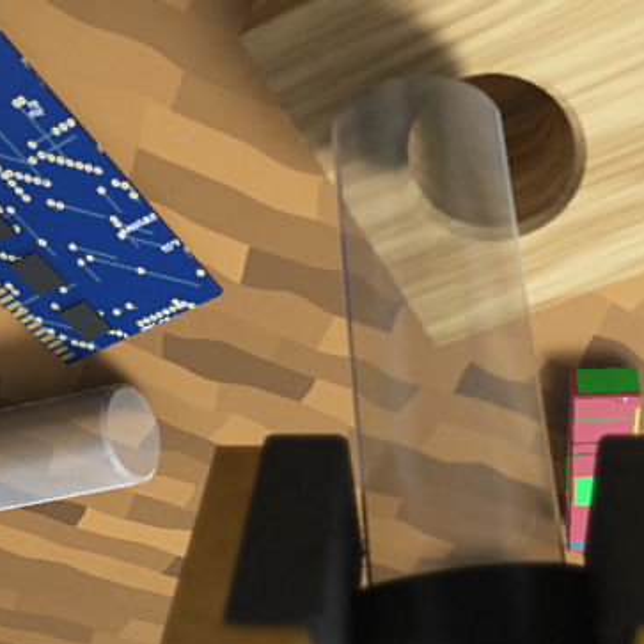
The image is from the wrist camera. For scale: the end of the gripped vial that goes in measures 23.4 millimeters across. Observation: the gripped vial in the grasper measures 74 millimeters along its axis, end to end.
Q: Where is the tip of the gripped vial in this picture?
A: [416, 127]
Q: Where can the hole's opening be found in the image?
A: [492, 160]
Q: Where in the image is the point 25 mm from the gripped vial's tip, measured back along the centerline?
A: [434, 289]
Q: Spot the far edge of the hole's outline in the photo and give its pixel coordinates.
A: [486, 232]
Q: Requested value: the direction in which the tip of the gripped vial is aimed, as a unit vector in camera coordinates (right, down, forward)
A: [-0.12, -0.94, 0.31]
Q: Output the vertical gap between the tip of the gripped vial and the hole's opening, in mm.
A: 5.1
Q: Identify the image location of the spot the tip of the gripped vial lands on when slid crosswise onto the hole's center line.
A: [492, 177]
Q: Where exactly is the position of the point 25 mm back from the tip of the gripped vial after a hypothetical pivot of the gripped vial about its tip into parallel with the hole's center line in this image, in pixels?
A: [405, 225]
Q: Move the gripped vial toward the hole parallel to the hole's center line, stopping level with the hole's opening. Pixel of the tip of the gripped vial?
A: [418, 110]
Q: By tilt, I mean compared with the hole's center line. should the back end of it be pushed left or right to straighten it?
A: left
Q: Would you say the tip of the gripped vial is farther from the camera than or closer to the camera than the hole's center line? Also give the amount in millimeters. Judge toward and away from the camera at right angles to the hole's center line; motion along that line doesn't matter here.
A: 7.2 mm closer
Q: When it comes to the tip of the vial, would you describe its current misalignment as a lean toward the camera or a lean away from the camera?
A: Toward
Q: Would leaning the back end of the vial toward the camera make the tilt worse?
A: No
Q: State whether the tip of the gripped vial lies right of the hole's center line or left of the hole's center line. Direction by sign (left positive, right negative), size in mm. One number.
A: +11.0
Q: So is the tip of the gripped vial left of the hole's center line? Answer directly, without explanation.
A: yes
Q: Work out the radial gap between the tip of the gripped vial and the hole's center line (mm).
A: 13.2
